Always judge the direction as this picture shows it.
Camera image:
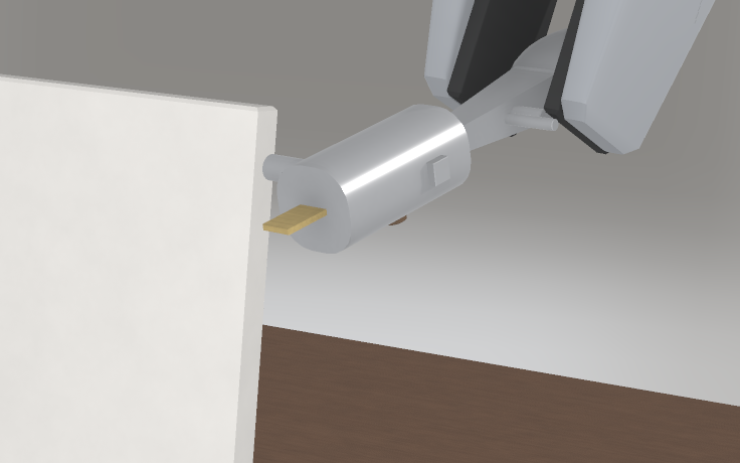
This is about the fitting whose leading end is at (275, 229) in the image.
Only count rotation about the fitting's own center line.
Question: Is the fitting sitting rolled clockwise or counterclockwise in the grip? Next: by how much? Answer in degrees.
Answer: 4.6° counterclockwise
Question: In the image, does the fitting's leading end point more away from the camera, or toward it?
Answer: toward
